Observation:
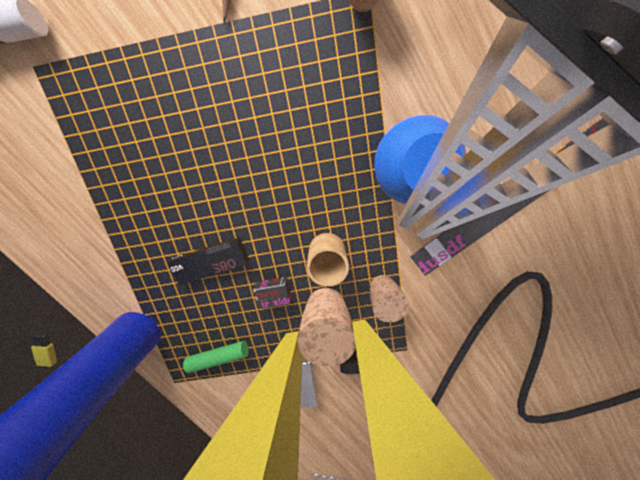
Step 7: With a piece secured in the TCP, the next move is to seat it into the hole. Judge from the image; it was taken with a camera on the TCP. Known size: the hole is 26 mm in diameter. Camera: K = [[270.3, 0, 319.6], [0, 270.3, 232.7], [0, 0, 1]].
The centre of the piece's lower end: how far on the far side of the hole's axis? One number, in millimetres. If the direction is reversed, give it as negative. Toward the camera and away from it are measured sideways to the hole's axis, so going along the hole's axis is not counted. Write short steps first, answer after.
Leading end at [325, 304], hole at [327, 267]
Gap along the axis ≈ 40.8 mm
Pushed straight in, it lands at [325, 273]
Its miss has a component of 5.3 px away from the camera
Scale that way ≈ 1.27 px/mm
Offset = 5.3 / 1.27 = 4.2 mm
So: 4.2
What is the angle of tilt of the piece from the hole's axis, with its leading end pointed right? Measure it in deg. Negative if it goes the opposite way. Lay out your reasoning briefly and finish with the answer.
Leading end at [325, 304]
30 mm back along its center line: [326, 340]
If it were straight, that would be at [326, 340]
The difference has a component of 0.0 px left
At about 2.13 px/mm, that's 0.0 / 2.13 = 0.0 mm
Its back end leans asin(0.0 / 30) = 0° that way
So: 0
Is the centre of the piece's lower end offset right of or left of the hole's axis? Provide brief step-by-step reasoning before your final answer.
Leading end at [325, 304], hole at [327, 267]
Gap along the axis ≈ 40.8 mm
Pushed straight in, it lands at [325, 273]
Its miss has a component of 2.6 px left
Scale that way ≈ 1.4 px/mm
Offset = 2.6 / 1.4 = 1.9 mm
So: Left
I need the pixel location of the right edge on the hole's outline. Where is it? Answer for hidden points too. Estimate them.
[345, 267]
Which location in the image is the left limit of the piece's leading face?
[307, 305]
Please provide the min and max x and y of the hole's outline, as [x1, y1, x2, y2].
[309, 250, 345, 283]
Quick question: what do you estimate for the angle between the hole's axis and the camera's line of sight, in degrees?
25 degrees
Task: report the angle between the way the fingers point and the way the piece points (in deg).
0 degrees
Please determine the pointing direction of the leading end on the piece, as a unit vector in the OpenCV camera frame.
[0.01, -0.31, 0.95]
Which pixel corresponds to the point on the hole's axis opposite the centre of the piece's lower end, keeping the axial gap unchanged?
[329, 298]
